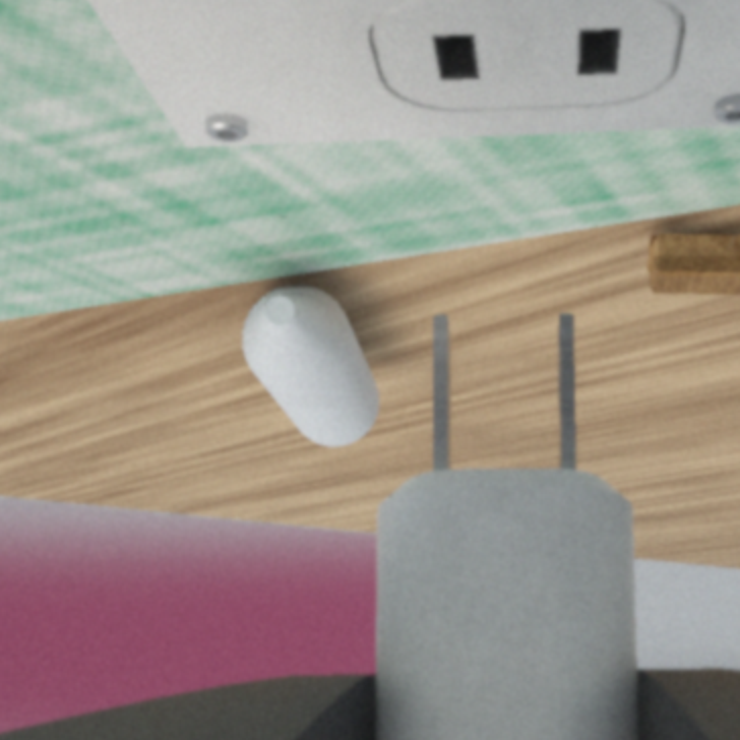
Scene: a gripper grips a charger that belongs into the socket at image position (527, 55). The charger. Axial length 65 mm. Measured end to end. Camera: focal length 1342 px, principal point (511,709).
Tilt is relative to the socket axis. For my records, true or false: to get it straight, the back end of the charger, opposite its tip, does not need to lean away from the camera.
False
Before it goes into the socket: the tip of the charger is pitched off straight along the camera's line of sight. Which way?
Away from the lens
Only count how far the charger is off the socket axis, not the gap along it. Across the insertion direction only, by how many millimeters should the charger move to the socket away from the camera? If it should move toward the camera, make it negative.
-18.4 mm
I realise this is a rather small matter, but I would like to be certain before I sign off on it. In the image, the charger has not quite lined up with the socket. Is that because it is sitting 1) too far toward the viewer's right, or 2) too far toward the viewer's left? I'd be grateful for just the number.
2
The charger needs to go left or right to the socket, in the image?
Right
